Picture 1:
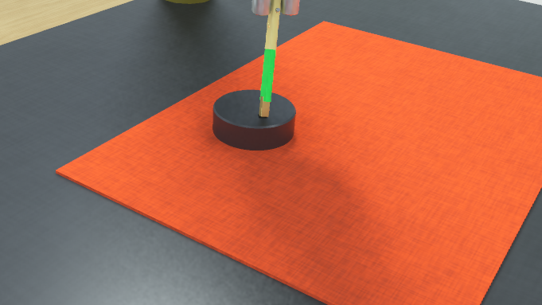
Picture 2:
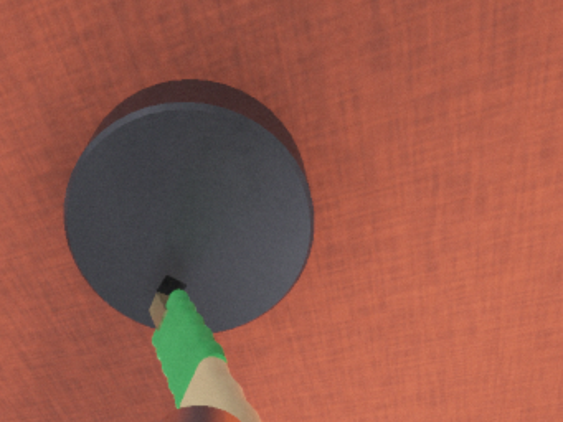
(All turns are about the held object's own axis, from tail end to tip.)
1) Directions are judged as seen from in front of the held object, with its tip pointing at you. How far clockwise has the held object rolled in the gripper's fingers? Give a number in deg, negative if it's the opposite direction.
5
